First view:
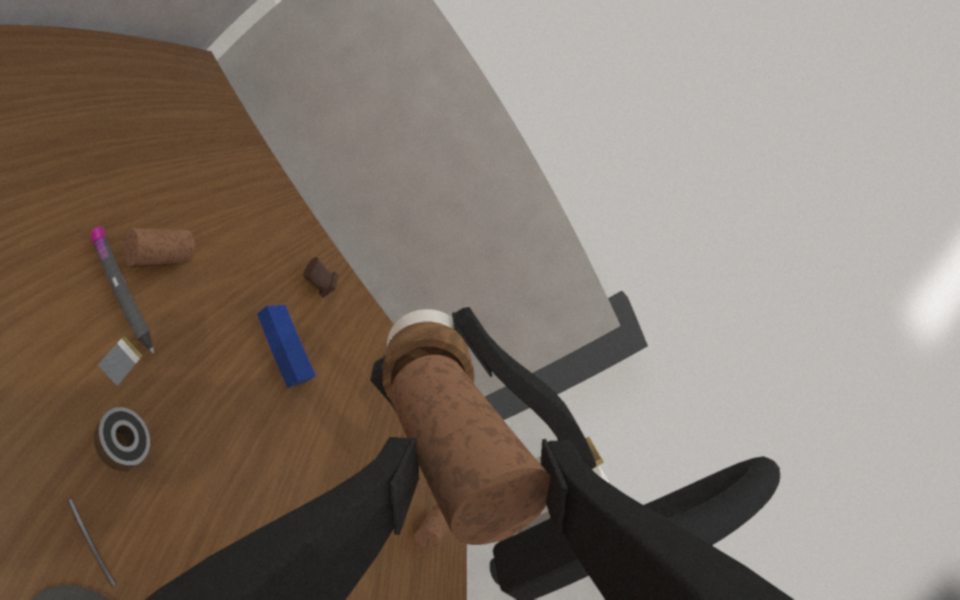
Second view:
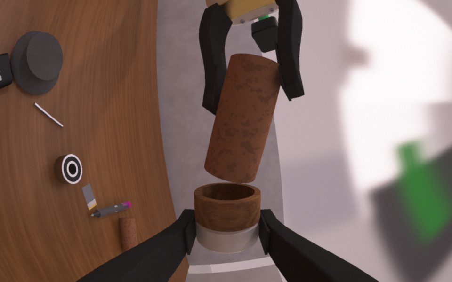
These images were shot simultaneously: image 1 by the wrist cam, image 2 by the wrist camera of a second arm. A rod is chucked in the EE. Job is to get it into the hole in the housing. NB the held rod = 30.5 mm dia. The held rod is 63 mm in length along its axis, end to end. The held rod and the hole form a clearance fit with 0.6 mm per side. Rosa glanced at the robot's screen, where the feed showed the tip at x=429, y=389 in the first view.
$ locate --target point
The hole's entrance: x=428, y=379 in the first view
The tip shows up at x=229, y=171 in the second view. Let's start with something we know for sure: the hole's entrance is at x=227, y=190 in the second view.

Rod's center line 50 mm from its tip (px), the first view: x=483, y=477
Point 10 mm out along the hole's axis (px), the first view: x=429, y=393
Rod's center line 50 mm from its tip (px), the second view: x=251, y=86
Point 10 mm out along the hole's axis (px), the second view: x=227, y=174
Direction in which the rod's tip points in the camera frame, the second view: [-0.24, 0.96, 0.18]
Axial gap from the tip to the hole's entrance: 11.2 mm
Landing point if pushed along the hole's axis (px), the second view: x=229, y=189
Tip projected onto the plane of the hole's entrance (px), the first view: x=428, y=374
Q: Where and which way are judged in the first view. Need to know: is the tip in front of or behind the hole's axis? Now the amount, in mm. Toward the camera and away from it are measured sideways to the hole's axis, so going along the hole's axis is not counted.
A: In front, 2.6 mm
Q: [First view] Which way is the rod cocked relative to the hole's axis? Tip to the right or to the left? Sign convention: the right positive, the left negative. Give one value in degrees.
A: -16
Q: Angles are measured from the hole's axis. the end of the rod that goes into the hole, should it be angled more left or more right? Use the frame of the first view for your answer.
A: right
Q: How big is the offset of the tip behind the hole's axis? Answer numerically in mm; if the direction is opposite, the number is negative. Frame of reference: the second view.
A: 2.2
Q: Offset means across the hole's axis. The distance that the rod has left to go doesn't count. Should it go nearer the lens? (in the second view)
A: Yes
